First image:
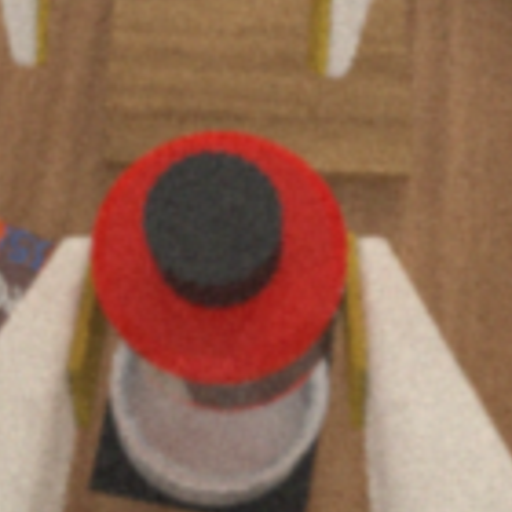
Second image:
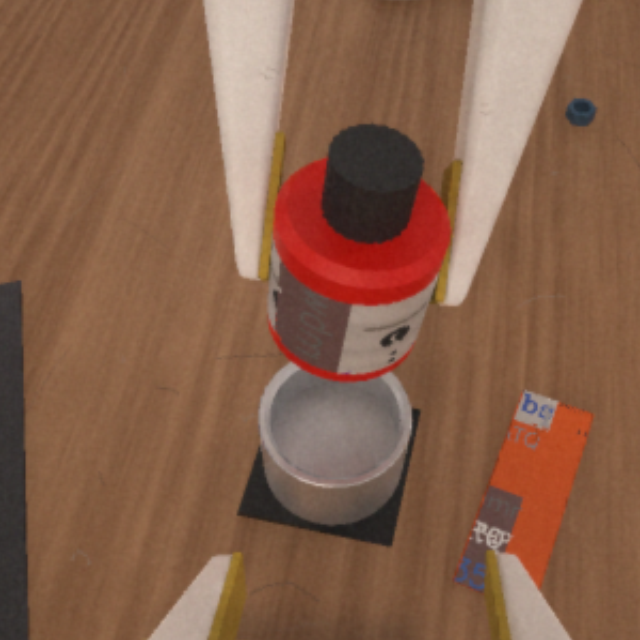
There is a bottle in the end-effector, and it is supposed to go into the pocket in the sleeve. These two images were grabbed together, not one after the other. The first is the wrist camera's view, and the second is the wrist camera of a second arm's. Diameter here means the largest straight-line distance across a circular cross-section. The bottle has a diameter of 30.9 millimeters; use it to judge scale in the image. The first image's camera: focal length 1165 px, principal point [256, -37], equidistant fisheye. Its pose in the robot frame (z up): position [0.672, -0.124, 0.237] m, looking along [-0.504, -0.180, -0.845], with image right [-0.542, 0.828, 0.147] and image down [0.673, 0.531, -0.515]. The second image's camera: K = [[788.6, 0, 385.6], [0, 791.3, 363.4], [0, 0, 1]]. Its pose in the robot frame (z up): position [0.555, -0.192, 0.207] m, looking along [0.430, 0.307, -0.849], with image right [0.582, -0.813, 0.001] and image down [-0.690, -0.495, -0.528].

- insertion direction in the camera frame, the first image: [-0.07, 0.53, 0.85]
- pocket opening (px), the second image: [335, 414]
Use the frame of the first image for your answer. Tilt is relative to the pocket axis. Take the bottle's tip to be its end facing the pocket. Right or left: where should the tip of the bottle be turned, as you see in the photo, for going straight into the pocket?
left
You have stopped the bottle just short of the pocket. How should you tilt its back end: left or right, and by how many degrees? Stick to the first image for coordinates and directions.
Right, 5°
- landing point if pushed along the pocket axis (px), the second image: [337, 421]
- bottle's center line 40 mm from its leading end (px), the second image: [371, 180]
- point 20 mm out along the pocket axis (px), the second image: [337, 375]
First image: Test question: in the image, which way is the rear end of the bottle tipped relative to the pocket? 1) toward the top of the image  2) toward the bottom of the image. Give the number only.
2
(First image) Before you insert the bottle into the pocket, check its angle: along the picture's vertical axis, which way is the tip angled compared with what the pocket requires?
Up
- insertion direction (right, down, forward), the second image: [-0.07, 0.51, 0.86]
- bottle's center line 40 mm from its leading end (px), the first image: [214, 229]
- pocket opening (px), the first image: [219, 383]
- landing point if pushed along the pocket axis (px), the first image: [216, 372]
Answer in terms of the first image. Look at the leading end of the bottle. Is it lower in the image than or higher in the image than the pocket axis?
higher
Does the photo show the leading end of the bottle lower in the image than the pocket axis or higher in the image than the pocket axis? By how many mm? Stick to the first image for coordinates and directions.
higher, 2.1 mm
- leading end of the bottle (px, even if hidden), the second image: [342, 322]
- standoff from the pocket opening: 45.0 mm
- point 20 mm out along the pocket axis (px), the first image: [225, 359]
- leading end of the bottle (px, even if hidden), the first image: [229, 308]
